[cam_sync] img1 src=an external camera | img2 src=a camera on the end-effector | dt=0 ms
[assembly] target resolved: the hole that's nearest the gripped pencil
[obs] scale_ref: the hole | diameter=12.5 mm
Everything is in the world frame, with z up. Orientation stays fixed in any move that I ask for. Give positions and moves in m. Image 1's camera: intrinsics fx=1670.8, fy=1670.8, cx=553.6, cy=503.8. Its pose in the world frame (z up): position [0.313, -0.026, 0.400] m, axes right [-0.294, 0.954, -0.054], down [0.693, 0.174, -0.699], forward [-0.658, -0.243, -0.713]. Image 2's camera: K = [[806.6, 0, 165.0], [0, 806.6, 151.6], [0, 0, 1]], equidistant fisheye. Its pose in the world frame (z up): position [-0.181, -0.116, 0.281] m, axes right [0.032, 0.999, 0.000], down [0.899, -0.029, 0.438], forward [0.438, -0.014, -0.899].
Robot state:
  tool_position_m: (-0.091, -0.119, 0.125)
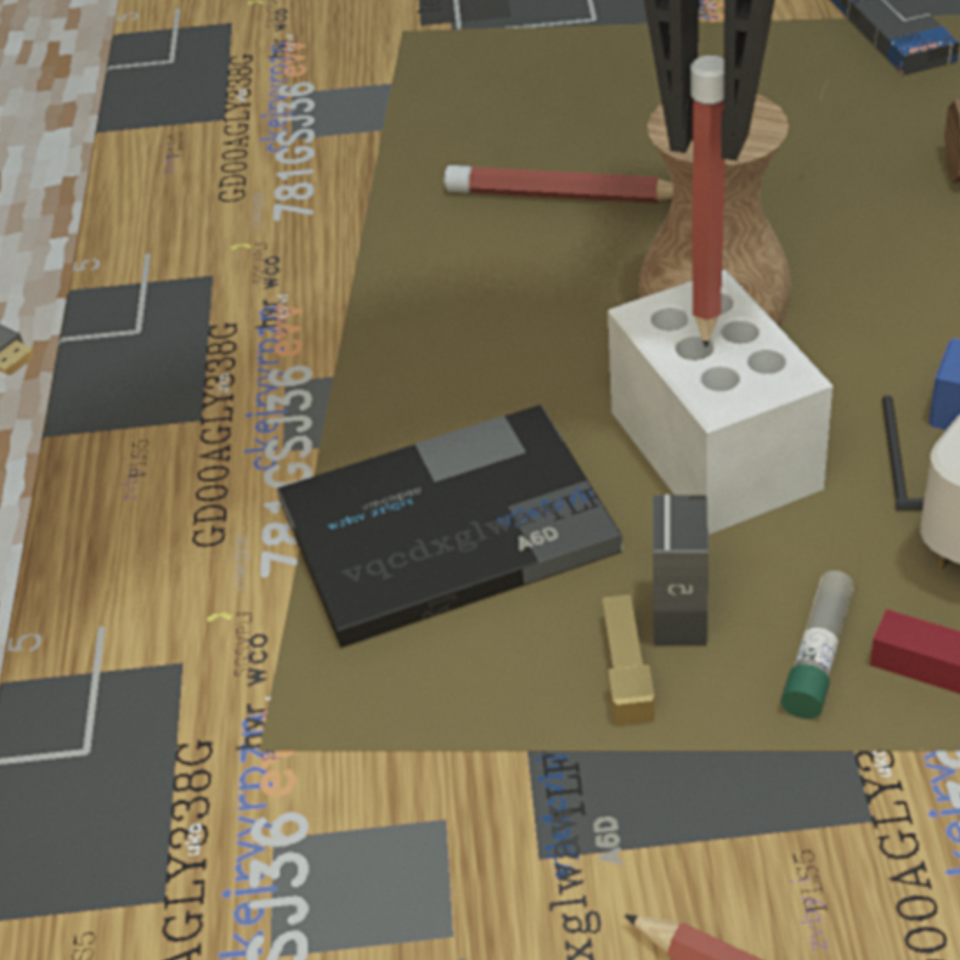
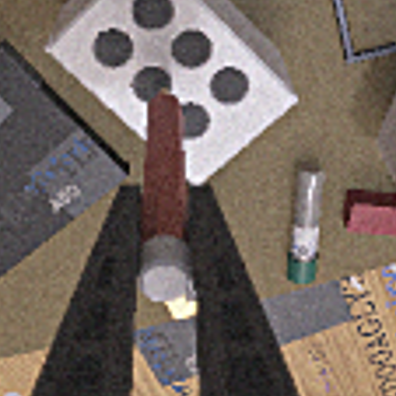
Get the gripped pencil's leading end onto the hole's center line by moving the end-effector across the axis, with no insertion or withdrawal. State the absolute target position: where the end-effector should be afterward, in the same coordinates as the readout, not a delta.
(-0.092, -0.123, 0.125)
